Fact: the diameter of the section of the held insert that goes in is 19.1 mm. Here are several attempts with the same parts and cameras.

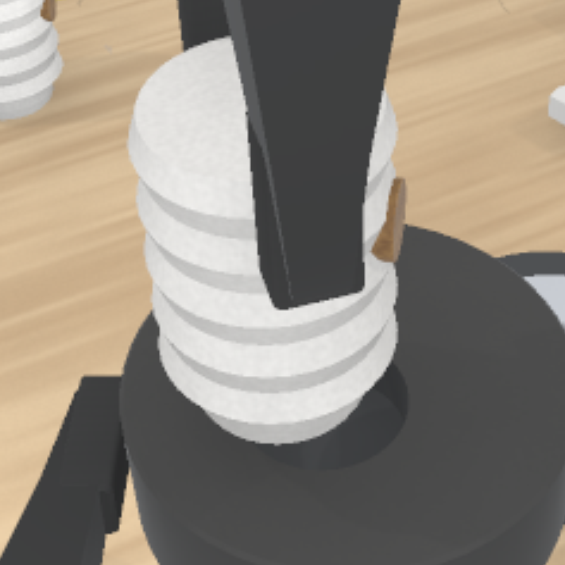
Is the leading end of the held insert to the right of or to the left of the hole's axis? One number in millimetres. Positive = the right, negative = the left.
-4.4

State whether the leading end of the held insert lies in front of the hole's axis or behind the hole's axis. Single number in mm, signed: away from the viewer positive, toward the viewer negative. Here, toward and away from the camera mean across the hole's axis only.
-1.4

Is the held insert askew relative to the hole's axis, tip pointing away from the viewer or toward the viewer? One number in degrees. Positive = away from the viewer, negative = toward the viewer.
-1

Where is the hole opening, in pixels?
(323, 399)

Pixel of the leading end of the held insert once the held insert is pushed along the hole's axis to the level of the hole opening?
(284, 412)

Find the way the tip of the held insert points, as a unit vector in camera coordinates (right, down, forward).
[0.03, 0.80, 0.60]

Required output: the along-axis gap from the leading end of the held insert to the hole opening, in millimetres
5.8

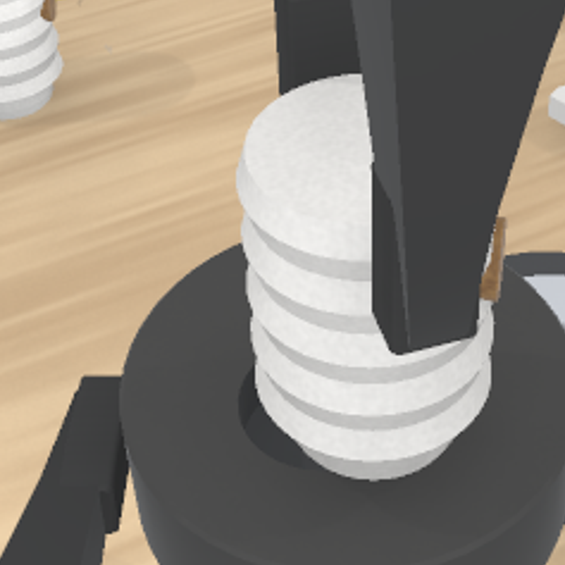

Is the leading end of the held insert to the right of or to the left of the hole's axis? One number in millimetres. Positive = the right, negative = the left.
5.6

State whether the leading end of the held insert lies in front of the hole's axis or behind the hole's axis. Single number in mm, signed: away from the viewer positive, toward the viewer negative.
-3.4

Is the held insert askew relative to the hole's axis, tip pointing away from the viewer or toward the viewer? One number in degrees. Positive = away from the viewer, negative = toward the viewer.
-2

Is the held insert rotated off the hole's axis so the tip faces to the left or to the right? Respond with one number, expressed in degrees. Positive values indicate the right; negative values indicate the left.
0

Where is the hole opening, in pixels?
(323, 399)

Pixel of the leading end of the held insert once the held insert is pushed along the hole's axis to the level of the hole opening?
(374, 421)

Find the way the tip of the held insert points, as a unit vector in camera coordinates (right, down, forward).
[0.03, 0.81, 0.59]

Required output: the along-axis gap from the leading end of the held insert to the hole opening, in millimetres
1.5

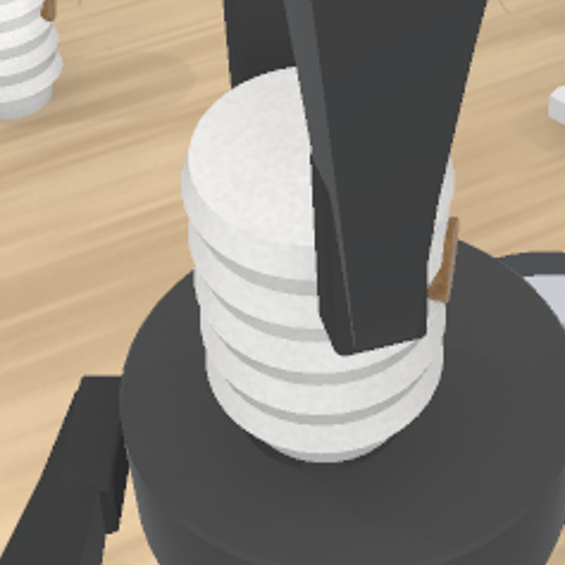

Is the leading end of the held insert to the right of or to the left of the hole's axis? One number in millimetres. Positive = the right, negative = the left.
0.4

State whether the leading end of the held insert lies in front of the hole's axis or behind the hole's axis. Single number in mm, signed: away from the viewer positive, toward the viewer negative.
-1.8

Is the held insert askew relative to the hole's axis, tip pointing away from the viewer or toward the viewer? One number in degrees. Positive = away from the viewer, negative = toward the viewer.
5

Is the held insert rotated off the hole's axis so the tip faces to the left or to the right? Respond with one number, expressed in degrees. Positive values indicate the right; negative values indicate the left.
0

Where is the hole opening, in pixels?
(323, 399)

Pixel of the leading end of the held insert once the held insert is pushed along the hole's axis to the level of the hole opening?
(327, 412)

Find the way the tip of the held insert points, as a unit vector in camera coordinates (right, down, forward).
[0.02, 0.73, 0.69]

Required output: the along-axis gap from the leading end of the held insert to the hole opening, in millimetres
3.7

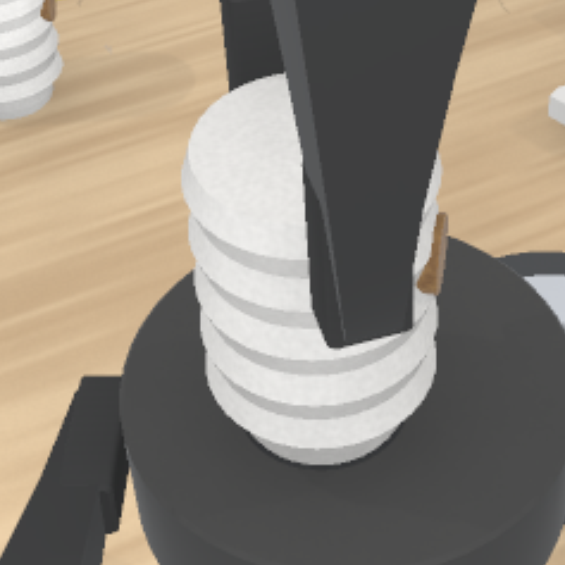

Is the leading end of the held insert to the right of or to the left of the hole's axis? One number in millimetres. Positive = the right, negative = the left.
0.0

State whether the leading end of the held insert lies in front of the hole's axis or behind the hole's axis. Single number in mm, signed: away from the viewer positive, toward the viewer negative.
0.0

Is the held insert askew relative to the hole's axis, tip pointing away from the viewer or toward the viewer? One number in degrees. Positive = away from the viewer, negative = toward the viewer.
0

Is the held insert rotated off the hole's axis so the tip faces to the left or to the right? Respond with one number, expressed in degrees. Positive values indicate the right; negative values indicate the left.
0

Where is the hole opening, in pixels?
(323, 399)

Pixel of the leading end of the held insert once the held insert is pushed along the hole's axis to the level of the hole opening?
(323, 399)

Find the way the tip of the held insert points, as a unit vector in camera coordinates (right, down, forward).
[0.03, 0.79, 0.62]

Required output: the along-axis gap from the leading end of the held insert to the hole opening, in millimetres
0.2

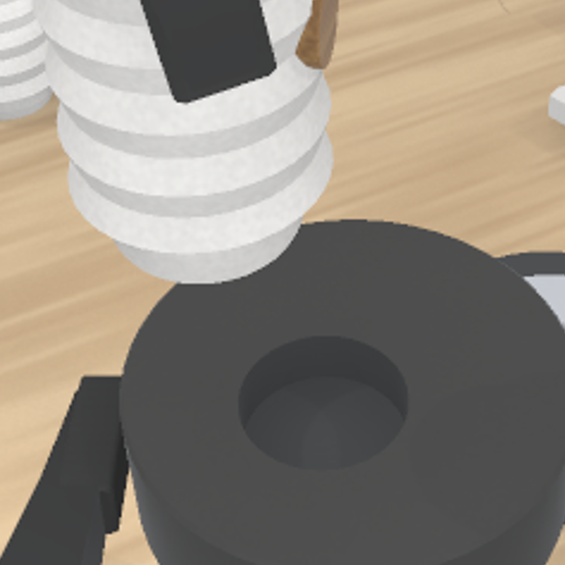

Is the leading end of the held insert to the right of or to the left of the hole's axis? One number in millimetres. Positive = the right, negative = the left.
-10.5

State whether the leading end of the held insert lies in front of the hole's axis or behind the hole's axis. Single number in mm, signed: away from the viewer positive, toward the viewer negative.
-0.1

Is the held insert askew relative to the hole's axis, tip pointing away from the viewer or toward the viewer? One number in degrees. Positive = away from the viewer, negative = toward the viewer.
0

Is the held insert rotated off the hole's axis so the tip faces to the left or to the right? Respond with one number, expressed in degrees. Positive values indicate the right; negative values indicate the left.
0

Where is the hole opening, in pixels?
(323, 399)

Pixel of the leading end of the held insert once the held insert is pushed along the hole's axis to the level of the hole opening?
(230, 409)

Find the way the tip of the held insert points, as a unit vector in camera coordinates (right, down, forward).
[0.03, 0.79, 0.62]

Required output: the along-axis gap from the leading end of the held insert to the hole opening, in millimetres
28.9

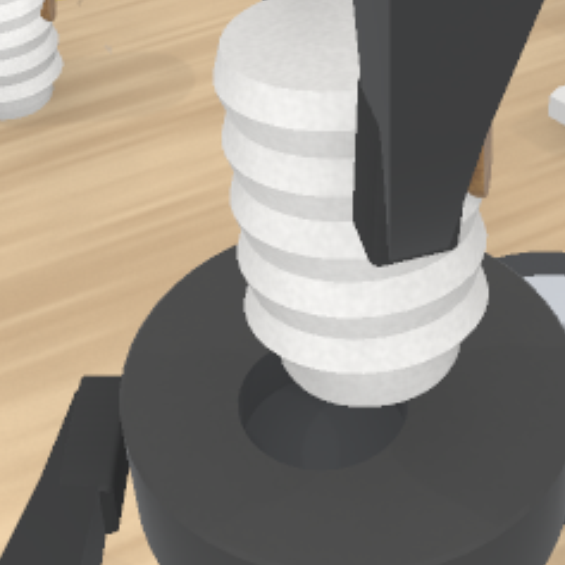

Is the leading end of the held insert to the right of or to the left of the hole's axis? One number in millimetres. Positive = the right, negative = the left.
5.3

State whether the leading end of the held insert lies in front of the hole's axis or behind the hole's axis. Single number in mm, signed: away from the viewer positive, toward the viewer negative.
-2.5

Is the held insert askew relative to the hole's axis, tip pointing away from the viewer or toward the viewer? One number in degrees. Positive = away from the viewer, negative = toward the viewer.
-9

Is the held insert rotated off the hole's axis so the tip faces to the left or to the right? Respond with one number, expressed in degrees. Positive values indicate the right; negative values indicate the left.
3

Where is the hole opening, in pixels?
(323, 399)

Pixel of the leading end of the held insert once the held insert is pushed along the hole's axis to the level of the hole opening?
(371, 415)

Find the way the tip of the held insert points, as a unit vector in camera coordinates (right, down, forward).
[0.08, 0.87, 0.49]

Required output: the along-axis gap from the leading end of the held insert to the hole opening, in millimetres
11.0

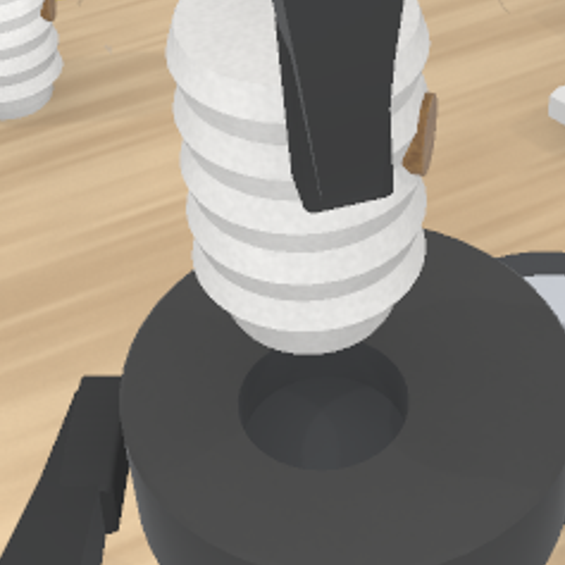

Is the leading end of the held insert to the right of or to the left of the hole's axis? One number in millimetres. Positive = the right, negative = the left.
-0.7

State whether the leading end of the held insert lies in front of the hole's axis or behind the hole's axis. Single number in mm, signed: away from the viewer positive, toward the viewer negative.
6.3

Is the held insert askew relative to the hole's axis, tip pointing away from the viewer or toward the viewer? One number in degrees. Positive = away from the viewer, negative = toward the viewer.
0

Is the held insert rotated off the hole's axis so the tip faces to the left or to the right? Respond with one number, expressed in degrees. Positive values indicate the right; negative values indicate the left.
0

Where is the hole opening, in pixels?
(323, 399)

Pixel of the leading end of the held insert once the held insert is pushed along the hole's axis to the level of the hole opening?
(315, 358)

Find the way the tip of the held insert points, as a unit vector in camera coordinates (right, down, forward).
[0.03, 0.79, 0.62]

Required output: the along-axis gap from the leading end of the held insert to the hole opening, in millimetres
10.7

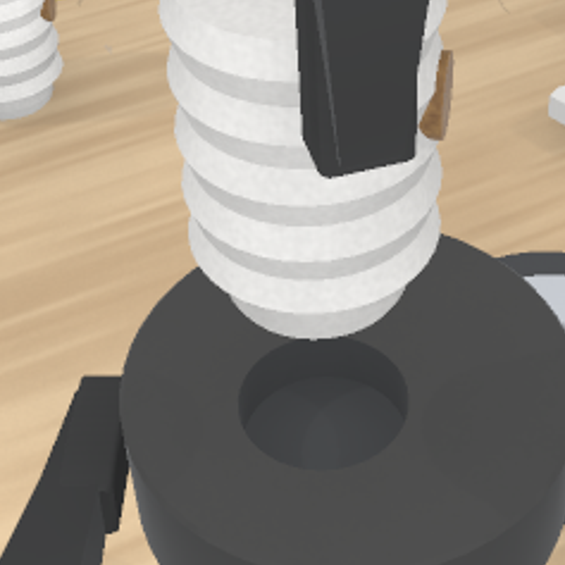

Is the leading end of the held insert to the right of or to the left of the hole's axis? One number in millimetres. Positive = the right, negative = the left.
0.0

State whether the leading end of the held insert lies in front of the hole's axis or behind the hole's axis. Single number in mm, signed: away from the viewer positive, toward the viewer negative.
0.0

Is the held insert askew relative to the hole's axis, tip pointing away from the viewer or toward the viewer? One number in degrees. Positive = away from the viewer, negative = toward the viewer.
0

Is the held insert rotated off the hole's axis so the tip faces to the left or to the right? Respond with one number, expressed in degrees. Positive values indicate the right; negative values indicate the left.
0

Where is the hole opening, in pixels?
(323, 399)

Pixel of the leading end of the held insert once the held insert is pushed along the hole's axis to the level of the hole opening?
(323, 399)

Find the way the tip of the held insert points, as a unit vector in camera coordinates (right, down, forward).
[0.03, 0.79, 0.62]

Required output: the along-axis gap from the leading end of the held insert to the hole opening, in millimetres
19.9
